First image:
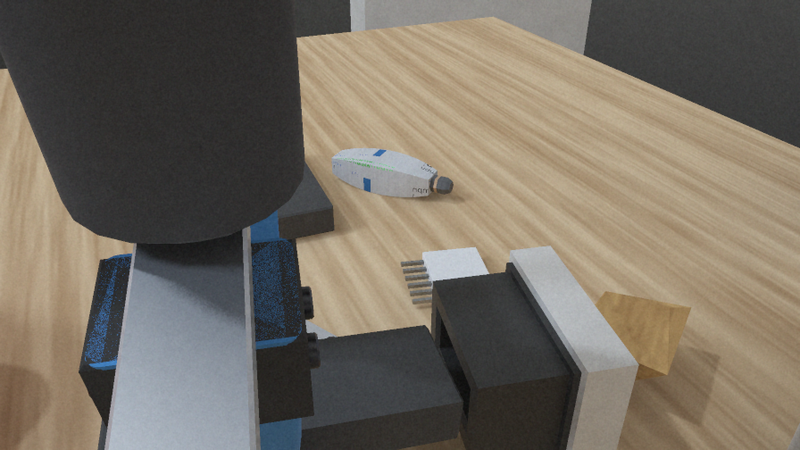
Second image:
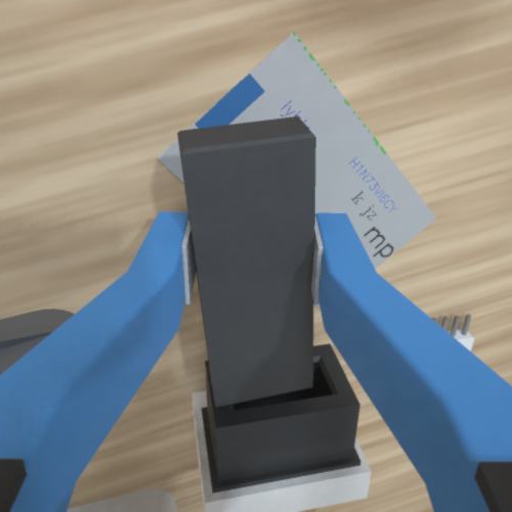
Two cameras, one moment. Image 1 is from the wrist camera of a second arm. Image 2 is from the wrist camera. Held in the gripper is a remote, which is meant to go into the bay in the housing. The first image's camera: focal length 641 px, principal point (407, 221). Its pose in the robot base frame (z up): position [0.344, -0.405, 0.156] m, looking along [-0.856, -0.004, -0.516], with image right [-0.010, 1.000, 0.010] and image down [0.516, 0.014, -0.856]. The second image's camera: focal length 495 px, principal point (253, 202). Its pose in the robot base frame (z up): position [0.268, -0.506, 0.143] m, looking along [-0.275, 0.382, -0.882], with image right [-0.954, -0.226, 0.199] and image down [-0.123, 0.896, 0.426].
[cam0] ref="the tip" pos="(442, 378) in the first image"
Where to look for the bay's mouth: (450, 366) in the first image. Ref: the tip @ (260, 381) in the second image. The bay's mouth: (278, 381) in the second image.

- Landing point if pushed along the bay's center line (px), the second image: (260, 392)
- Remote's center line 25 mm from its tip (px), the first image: (353, 392)
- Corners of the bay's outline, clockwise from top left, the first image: (437, 311), (468, 388), (465, 428), (435, 348)
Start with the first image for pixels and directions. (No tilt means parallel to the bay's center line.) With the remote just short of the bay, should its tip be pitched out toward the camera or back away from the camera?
Out toward the camera
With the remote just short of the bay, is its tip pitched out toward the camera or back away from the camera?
Back away from the camera
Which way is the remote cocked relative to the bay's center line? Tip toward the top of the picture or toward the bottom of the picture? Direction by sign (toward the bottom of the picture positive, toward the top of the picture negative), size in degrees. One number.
0
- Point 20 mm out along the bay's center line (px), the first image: (382, 377)
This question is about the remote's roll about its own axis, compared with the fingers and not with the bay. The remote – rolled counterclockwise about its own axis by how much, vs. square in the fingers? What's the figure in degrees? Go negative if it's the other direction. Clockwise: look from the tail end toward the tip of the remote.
+12
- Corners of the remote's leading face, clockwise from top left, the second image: (213, 376), (299, 359), (309, 387), (218, 406)
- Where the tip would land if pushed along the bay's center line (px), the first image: (457, 375)
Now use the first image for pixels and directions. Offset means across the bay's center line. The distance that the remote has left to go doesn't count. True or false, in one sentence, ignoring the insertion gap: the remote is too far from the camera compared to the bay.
False, it is not too far from the camera.
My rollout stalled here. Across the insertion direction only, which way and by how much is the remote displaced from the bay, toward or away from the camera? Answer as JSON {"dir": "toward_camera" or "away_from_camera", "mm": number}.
{"dir": "toward_camera", "mm": 7.1}
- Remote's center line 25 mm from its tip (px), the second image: (256, 323)
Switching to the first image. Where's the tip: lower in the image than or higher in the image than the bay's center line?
Lower
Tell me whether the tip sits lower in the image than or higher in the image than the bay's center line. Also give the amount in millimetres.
2.7 mm lower
